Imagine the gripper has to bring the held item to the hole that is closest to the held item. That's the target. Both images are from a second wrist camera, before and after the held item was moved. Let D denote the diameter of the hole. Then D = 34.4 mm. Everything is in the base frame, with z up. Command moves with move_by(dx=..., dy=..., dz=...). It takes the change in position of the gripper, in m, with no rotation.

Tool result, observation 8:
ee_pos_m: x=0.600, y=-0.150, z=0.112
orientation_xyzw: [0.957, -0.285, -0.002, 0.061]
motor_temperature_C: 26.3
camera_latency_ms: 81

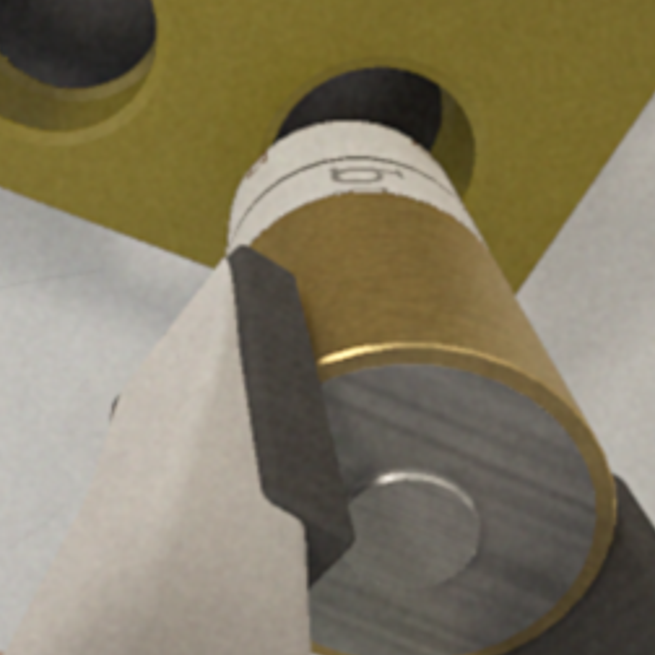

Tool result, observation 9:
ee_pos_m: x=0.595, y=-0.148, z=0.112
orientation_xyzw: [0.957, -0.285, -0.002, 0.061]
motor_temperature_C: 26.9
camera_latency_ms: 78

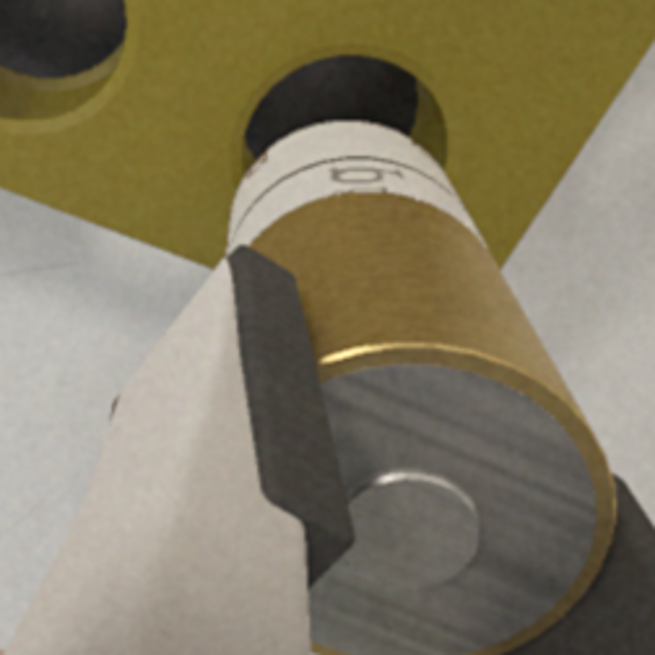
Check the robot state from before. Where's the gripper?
x=0.595, y=-0.148, z=0.112
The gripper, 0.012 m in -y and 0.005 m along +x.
move_by(dx=0.005, dy=-0.012, dz=0.000)
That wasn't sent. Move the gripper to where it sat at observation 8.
move_by(dx=0.005, dy=-0.002, dz=0.000)
